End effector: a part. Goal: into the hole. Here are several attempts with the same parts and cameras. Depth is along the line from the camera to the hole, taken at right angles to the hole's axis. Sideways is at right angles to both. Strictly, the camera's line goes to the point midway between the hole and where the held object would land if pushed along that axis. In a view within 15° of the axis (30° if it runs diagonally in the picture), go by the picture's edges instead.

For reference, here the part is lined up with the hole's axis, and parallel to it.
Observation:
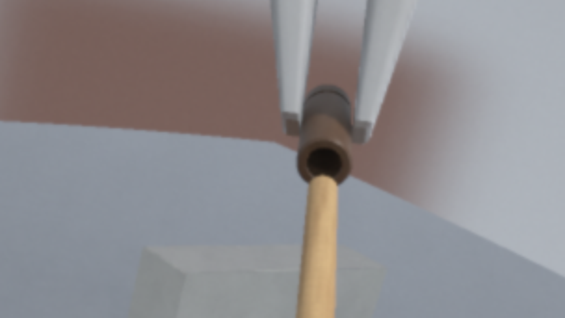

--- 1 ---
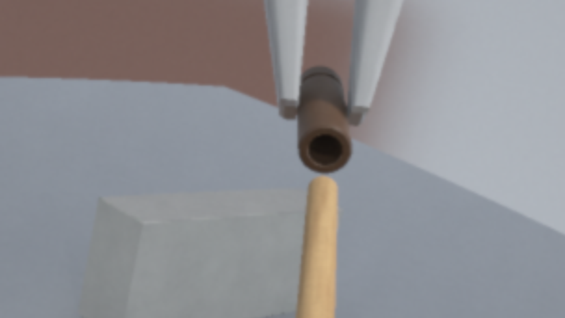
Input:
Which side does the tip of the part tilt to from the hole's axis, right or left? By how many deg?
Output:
Right, 3°
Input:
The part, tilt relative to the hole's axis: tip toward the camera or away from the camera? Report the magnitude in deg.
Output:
Away, 4°
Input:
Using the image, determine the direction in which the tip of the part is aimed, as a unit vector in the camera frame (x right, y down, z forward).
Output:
[0.05, -0.58, 0.81]

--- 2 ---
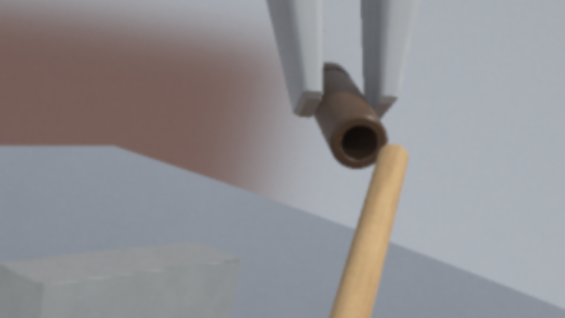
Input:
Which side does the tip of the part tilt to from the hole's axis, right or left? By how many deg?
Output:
Right, 20°
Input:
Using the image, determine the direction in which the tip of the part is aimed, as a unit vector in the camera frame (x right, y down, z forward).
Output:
[0.21, -0.66, 0.72]

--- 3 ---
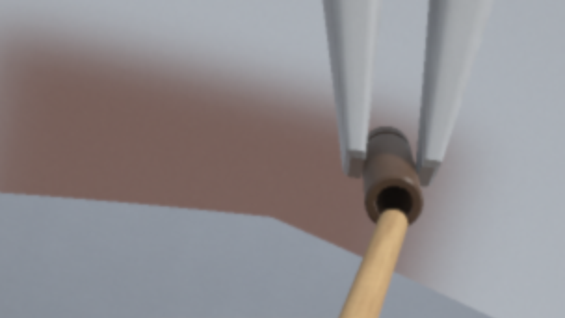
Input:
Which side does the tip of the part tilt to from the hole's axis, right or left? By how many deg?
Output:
Right, 9°
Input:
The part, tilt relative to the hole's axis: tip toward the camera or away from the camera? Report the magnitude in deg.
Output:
Away, 2°
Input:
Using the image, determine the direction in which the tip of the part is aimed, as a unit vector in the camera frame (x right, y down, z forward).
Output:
[0.22, -0.50, 0.84]

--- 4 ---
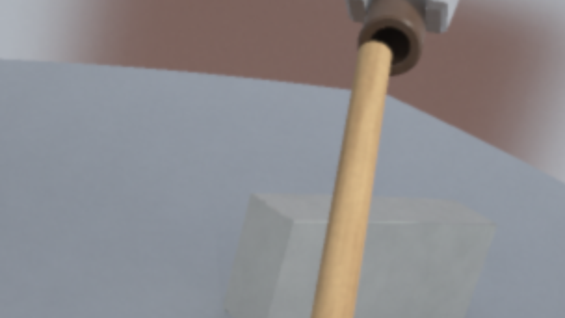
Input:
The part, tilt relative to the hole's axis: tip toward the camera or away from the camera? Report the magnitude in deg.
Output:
Toward, 21°
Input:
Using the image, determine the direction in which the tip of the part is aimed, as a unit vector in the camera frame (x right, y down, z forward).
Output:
[0.16, -0.86, 0.48]

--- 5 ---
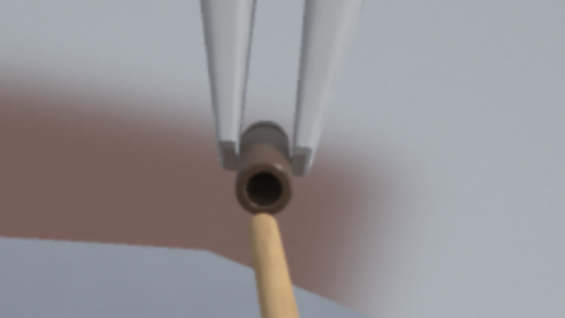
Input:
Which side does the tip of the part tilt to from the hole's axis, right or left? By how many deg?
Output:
Left, 4°
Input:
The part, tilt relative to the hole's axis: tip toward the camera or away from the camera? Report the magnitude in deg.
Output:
0°
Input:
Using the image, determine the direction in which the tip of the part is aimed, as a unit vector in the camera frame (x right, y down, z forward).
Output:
[-0.09, -0.49, 0.87]

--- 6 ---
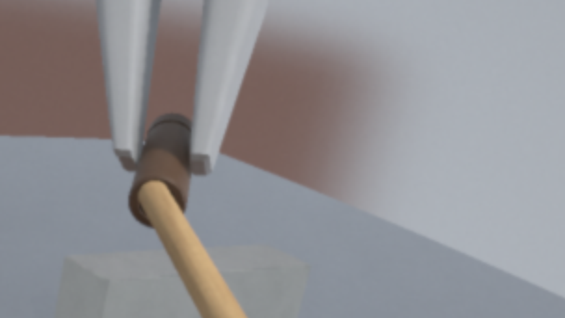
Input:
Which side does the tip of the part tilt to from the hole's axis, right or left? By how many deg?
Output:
Left, 17°
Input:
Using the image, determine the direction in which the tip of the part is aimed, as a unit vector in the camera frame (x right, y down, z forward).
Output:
[-0.34, -0.56, 0.76]

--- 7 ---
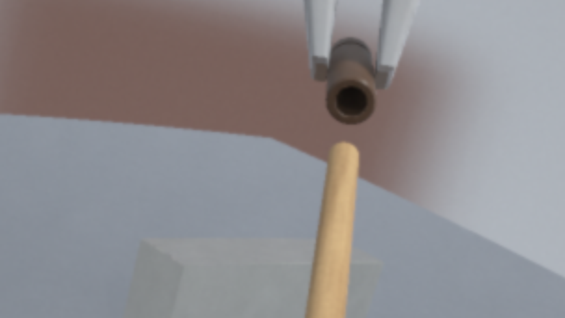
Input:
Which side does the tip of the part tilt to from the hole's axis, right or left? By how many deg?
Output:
Right, 3°
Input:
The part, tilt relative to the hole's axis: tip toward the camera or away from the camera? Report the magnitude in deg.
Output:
Toward, 6°
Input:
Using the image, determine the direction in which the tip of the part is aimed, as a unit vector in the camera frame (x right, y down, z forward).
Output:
[0.10, -0.66, 0.74]
